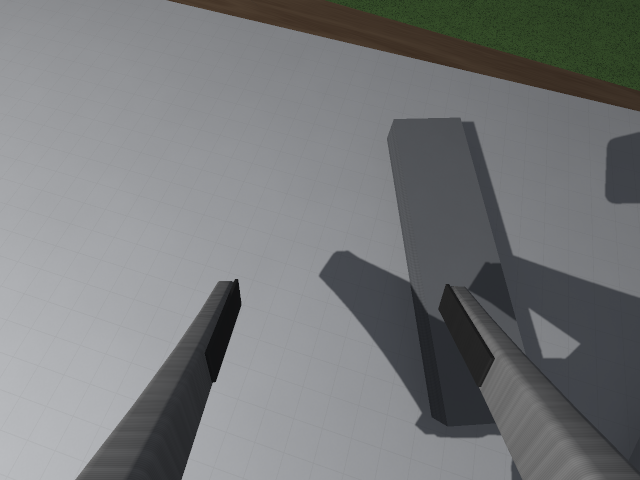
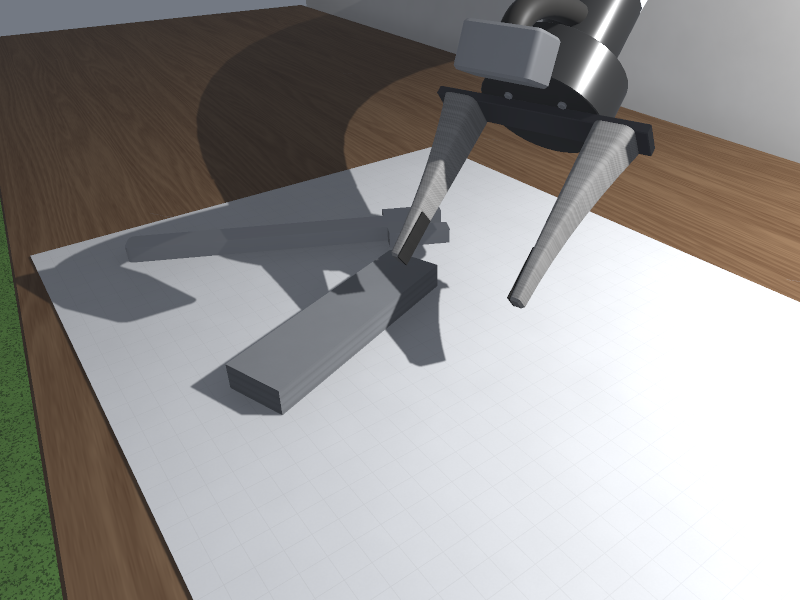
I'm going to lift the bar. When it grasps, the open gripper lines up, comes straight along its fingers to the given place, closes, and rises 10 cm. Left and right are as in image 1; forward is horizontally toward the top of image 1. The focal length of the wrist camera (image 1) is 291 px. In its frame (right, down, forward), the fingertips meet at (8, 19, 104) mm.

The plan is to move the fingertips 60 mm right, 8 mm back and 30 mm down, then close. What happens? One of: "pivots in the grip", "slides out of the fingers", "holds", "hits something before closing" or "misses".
holds

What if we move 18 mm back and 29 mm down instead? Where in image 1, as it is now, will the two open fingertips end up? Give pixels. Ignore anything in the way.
(252, 346) and (419, 349)

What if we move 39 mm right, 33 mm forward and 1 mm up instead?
(347, 208) and (527, 213)

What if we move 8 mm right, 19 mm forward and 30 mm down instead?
(276, 264) and (427, 267)

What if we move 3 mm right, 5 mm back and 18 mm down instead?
(257, 311) and (433, 315)
